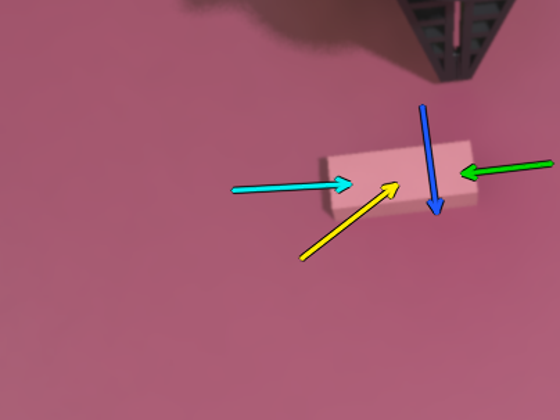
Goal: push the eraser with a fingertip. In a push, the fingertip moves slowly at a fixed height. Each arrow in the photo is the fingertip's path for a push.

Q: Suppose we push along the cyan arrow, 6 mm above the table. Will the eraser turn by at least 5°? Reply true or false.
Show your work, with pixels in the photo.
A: The push goes from (233, 190) to (348, 184).
In the photo, it goes mostly right.
The center of mass is at (402, 181).
The push's line passes through the center of mass.
Pushing right, through the center of mass, slides it with almost no turn.
Answer: false
